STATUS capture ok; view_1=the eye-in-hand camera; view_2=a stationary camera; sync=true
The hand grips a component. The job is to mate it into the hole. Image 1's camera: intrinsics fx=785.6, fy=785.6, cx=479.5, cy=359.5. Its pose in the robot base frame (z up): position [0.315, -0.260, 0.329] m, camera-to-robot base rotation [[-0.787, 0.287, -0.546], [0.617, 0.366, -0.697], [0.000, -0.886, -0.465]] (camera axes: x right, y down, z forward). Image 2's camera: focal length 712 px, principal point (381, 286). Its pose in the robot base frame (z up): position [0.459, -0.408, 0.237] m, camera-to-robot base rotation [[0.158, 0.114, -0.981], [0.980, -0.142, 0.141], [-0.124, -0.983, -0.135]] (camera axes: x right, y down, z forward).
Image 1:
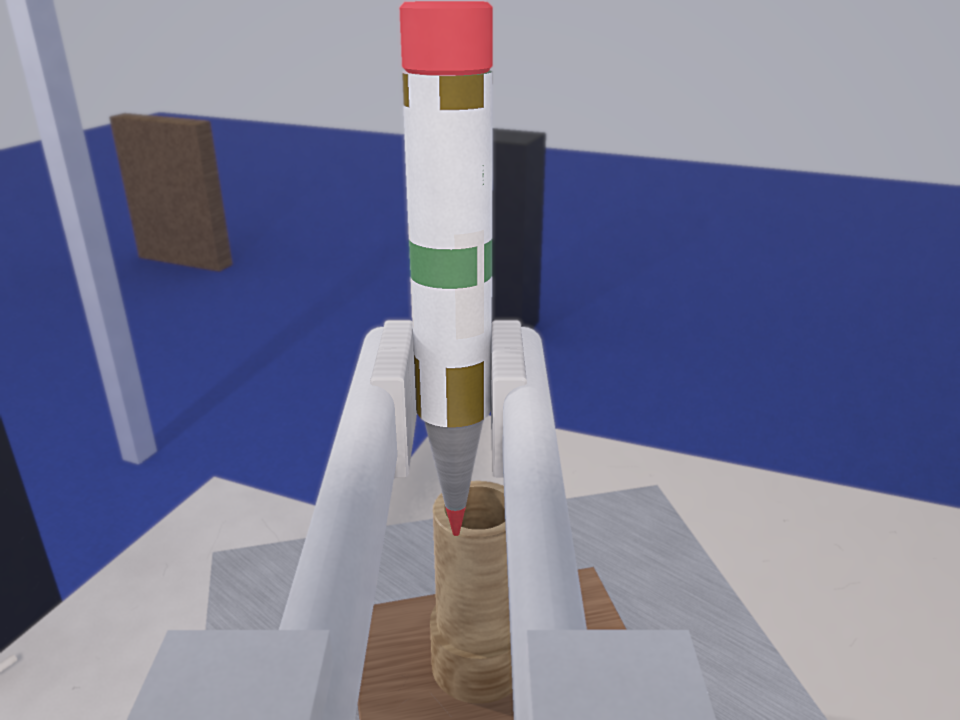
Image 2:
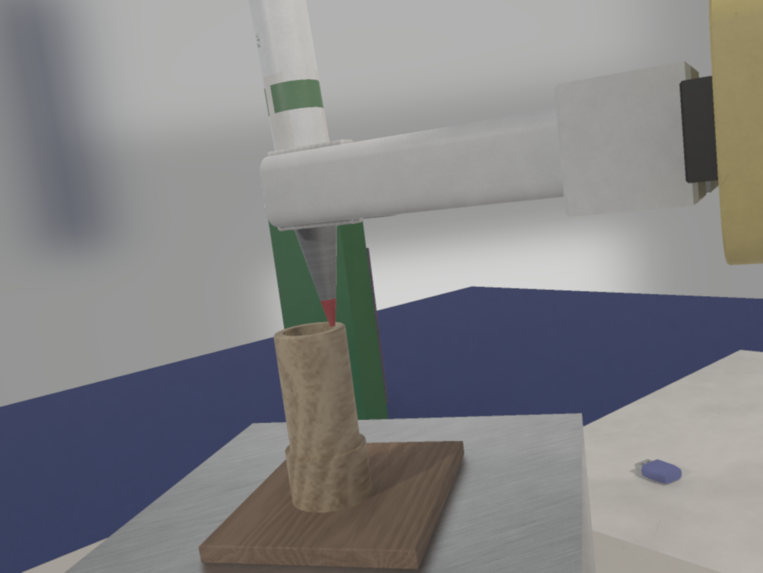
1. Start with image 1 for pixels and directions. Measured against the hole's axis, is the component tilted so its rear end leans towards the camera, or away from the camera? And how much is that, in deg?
away, 2°

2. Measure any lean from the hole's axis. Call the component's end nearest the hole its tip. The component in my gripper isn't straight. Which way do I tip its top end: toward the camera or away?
Toward the camera.
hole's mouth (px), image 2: (309, 329)

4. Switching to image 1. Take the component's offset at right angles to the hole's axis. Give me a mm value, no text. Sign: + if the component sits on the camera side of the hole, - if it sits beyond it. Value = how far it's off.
14

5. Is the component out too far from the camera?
No
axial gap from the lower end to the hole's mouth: 2 mm
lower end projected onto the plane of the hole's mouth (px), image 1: (456, 541)
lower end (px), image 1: (456, 533)
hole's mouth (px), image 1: (478, 507)
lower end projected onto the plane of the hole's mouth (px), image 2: (333, 333)
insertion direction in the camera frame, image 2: [0.12, 0.98, 0.13]
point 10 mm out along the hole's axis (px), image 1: (478, 478)
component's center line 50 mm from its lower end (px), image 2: (307, 179)
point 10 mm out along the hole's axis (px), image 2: (305, 302)
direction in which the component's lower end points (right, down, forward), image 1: [0.00, 0.90, 0.43]
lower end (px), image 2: (332, 326)

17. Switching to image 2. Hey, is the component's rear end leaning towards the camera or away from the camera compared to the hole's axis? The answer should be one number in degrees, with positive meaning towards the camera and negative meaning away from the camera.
-1
